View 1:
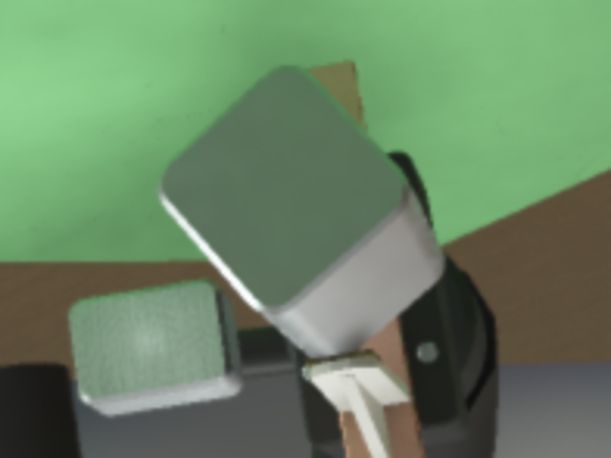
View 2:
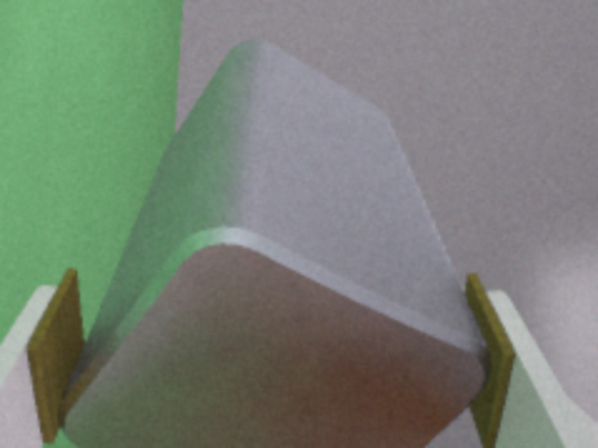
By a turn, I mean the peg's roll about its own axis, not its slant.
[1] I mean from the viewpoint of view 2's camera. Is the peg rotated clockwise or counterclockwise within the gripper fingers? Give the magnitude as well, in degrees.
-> clockwise, 31.5°
